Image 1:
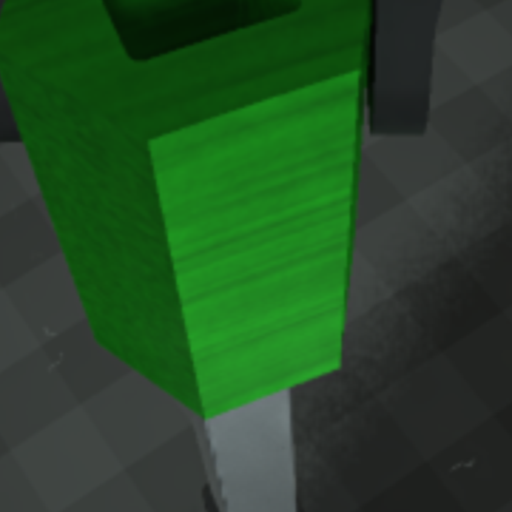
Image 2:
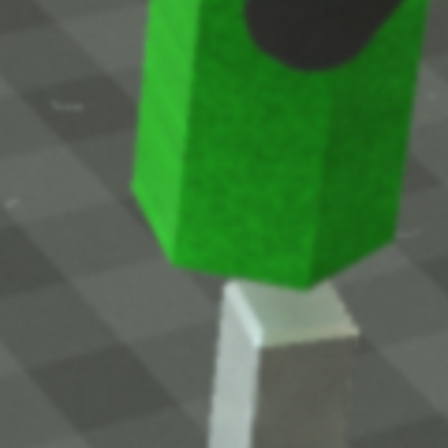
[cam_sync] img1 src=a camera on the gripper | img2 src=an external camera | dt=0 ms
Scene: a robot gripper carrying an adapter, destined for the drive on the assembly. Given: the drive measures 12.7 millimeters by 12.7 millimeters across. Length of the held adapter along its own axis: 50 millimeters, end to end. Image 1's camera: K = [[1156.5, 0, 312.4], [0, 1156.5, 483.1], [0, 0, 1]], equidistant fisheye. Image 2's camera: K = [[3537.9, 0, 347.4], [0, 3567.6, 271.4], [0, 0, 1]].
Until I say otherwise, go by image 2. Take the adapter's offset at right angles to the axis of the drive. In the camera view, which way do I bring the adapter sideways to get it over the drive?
To the right
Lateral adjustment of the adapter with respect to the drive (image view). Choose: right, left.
Right
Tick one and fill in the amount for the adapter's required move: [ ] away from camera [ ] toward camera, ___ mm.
Away from camera, 1.5 mm
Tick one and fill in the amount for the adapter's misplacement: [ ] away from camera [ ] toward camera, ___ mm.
Toward camera, 1.5 mm
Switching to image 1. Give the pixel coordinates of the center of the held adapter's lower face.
(227, 293)
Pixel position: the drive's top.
(222, 308)
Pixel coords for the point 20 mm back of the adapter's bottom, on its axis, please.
(214, 194)
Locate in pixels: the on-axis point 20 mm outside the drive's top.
(208, 222)
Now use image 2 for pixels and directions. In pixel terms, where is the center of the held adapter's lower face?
(262, 217)
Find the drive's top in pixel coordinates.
(291, 301)
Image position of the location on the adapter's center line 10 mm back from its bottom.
(271, 143)
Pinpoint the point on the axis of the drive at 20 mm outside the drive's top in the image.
(308, 155)
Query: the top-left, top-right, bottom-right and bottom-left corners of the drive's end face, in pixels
(233, 280), (319, 270), (350, 322), (262, 333)
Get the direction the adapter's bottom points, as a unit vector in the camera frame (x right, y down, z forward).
[-0.11, 0.82, 0.56]
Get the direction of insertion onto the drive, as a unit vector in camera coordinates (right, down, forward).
[-0.10, 0.82, 0.56]
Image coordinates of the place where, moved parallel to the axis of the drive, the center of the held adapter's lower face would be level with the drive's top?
(253, 304)
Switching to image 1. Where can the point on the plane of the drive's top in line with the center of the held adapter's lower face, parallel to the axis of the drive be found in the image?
(233, 340)
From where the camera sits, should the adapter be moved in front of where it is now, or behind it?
behind
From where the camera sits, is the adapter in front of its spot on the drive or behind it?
in front
